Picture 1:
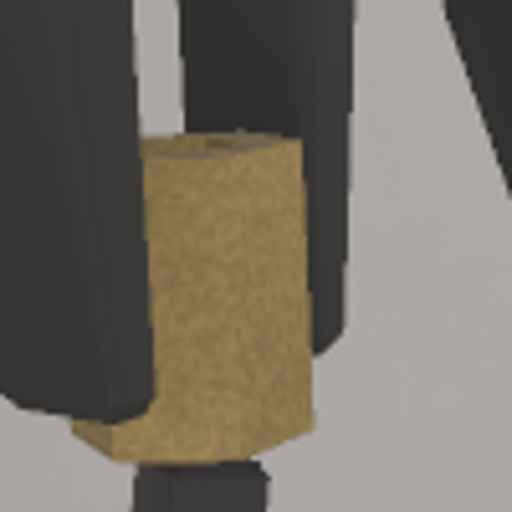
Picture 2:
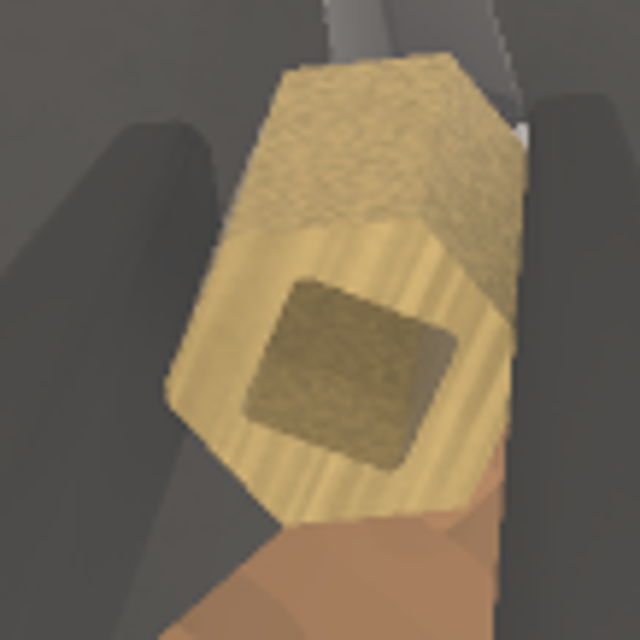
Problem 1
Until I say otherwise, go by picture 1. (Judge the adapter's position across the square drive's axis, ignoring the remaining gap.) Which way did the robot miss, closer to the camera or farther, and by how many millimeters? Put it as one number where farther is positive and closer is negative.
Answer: -4 mm
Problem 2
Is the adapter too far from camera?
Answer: No
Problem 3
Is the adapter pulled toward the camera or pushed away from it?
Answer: pulled
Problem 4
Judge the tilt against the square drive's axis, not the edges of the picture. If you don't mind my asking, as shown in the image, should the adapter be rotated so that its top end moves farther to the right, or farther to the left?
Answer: Its top end should move 8° farther to the right.
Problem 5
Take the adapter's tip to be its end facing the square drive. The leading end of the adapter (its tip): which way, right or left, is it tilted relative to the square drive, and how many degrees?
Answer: Right, 8°
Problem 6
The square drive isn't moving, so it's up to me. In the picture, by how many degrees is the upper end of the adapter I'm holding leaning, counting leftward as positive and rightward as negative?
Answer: 8°
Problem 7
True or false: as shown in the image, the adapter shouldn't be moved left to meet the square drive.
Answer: True
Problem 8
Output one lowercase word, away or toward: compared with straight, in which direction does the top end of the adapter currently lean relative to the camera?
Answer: toward
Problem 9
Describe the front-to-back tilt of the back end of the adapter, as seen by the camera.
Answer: Leaning toward the camera
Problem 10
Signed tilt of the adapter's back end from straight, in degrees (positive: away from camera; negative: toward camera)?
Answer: -5°
